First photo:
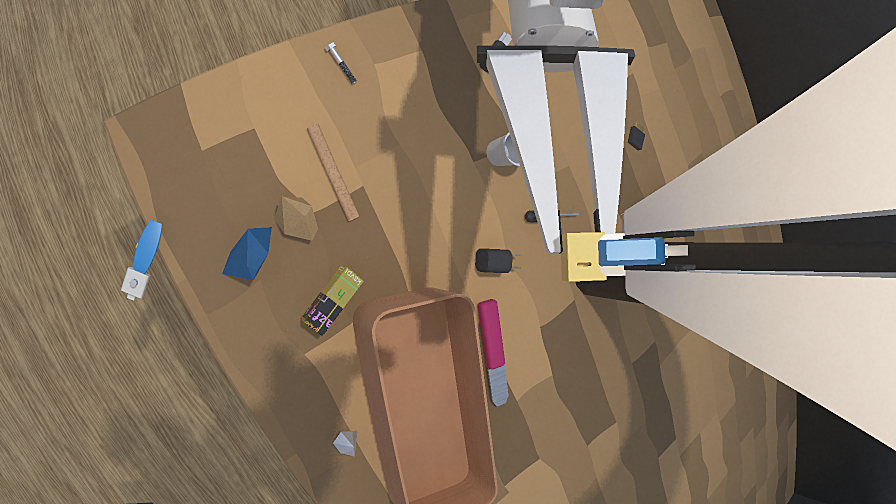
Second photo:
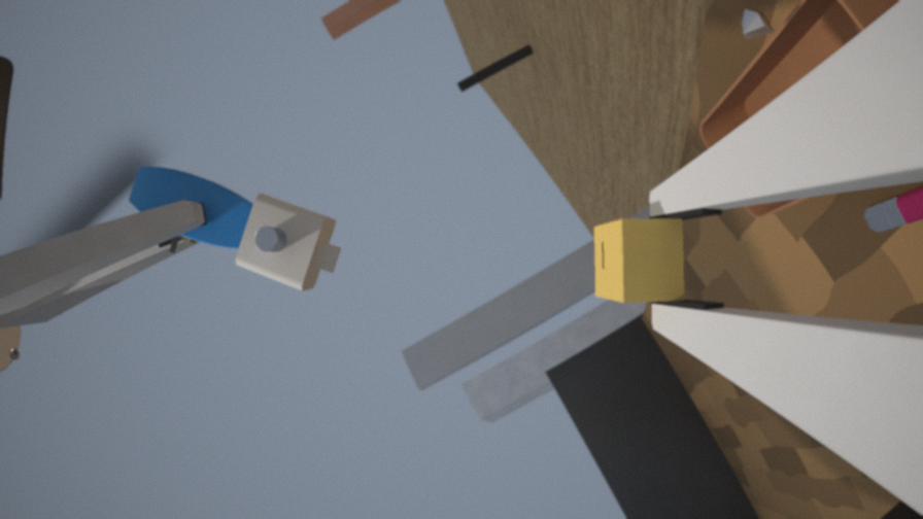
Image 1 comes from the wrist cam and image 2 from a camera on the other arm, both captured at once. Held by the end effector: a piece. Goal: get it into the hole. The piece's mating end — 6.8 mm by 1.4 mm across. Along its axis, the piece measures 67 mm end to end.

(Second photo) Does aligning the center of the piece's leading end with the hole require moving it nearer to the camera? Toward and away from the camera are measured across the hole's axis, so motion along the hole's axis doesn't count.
No

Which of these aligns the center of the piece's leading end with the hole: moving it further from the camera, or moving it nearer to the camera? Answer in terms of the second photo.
Further

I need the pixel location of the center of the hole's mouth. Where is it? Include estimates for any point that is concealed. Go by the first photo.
(584,264)

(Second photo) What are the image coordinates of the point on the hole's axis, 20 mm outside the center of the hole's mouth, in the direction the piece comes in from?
(528,256)

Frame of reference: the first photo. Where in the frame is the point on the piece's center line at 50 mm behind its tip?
(631,252)

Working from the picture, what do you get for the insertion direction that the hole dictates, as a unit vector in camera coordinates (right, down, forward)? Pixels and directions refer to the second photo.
[1.00, -0.02, 0.00]

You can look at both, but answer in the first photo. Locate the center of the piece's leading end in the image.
(632,255)

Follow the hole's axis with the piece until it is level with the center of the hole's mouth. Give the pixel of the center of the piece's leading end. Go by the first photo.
(584,257)

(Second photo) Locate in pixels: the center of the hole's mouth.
(602,255)

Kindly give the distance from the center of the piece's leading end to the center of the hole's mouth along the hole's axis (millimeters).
68.9 mm

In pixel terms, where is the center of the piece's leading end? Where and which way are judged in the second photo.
(336,260)

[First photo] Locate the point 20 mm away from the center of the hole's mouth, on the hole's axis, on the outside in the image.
(595,264)

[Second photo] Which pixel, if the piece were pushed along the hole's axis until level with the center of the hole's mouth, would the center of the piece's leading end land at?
(606,255)

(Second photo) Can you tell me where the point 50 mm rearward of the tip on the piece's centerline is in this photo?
(179,201)

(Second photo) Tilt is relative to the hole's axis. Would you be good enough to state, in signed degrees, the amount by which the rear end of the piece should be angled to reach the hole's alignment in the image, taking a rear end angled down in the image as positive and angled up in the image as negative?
+20.4°

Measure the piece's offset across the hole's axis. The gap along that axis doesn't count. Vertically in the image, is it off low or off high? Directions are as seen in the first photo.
High

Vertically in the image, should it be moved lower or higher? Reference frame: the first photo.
Lower
